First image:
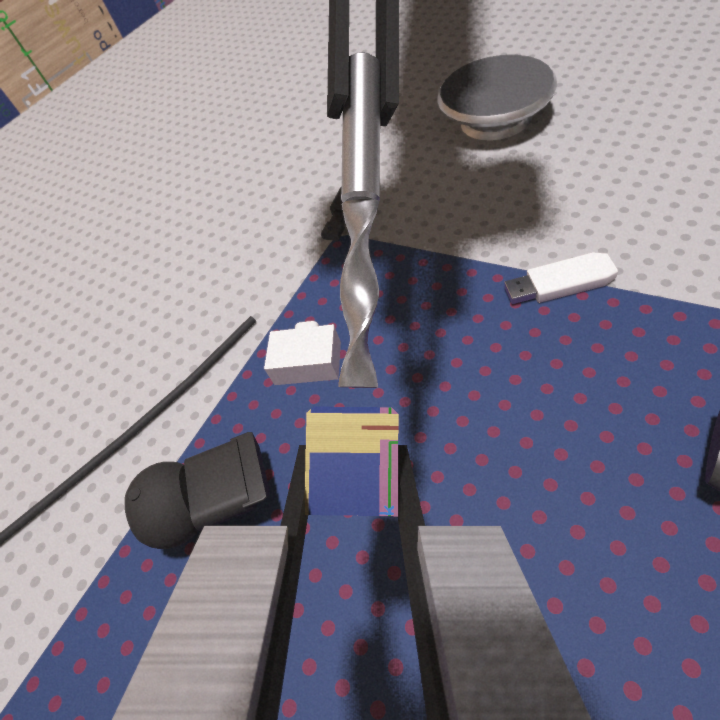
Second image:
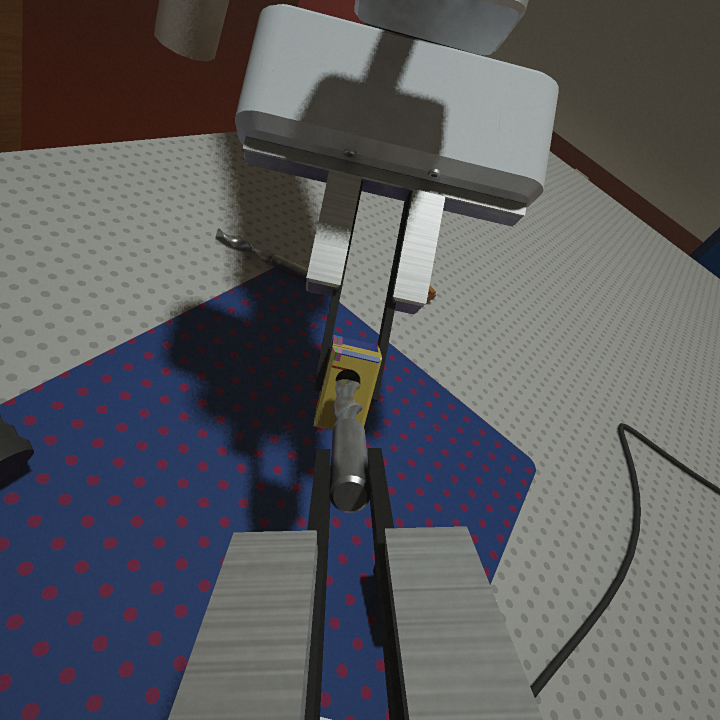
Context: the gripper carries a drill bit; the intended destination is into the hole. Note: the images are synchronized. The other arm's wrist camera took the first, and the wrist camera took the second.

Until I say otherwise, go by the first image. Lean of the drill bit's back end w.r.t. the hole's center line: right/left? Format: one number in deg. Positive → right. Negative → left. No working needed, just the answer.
0

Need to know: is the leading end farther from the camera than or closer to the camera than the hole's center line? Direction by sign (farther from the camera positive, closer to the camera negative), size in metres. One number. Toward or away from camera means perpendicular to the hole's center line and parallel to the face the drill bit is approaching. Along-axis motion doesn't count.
0.000

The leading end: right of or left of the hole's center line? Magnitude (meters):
0.000 m
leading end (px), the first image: [358, 387]
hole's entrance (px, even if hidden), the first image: [357, 408]
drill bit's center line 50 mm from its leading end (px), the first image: [360, 173]
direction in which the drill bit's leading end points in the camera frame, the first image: [-0.01, 0.99, -0.11]
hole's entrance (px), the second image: [348, 381]
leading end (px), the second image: [347, 385]
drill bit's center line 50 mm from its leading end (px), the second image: [349, 442]
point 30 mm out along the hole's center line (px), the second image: [348, 410]
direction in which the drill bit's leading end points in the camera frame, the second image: [-0.02, -0.27, 0.96]
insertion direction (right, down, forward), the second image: [-0.02, -0.27, 0.96]
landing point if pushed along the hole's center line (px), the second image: [347, 381]
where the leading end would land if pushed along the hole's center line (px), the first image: [358, 408]
